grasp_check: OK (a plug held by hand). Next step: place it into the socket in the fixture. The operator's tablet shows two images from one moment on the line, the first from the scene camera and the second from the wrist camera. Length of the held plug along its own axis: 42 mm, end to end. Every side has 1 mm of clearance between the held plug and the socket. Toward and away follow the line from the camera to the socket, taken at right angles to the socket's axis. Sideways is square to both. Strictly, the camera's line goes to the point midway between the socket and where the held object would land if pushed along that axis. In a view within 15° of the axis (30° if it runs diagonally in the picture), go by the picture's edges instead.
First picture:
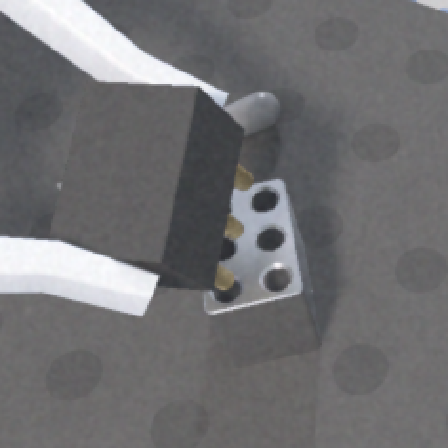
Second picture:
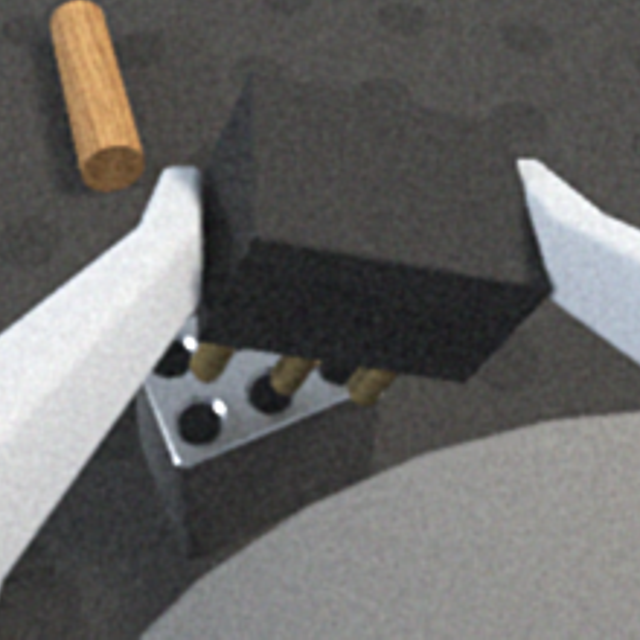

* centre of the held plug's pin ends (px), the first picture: (210, 228)
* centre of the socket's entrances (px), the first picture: (245, 242)
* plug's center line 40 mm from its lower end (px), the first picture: (127, 171)
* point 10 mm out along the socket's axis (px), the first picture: (236, 220)
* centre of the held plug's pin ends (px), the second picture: (283, 340)
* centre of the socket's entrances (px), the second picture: (255, 358)
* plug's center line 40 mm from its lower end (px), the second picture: (388, 184)
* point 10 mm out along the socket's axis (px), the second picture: (255, 320)
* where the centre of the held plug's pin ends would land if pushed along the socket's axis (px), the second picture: (282, 385)
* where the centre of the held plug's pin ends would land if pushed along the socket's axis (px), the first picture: (222, 254)
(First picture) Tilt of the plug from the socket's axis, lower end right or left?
right
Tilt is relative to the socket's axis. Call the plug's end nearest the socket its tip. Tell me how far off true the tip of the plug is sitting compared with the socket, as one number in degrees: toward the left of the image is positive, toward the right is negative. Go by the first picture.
-14.9°
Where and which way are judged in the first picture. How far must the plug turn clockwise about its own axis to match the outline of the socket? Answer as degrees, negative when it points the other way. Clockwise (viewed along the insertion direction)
-22.6
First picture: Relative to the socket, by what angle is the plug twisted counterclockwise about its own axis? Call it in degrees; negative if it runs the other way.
-22.6
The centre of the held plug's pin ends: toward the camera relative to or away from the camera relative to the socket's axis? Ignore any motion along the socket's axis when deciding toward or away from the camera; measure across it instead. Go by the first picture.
toward
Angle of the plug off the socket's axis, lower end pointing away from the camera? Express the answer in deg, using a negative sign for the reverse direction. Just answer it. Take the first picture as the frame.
11.4
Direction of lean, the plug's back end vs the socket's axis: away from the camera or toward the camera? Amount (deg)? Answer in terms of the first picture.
toward, 11.4°
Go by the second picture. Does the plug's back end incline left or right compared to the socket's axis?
right
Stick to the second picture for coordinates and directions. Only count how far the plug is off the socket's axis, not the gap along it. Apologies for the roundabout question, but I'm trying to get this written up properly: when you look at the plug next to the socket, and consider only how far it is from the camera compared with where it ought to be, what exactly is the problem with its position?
It's too close to the camera
